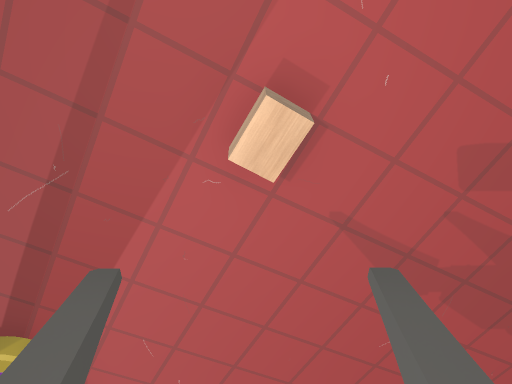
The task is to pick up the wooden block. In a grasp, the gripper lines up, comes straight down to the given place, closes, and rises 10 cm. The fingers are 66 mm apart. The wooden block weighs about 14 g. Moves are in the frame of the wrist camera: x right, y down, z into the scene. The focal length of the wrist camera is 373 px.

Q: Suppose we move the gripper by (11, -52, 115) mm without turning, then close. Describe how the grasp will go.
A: It's held firmly, and lifts cleanly.
